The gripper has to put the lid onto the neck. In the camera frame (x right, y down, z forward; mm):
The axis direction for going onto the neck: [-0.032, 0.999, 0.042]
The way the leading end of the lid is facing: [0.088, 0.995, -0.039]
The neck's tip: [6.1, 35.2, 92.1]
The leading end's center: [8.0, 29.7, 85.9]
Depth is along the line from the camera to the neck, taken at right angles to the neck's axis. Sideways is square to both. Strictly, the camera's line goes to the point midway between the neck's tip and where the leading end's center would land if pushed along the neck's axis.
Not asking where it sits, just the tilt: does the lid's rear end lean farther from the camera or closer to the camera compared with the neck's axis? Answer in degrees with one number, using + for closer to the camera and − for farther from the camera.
-4.0
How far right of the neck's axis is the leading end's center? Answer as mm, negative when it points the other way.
2.3
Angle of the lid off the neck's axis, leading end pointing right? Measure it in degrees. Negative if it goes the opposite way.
7.3
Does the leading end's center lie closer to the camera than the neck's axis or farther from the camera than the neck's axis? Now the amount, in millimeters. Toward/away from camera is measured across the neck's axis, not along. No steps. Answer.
closer, 5.8 mm
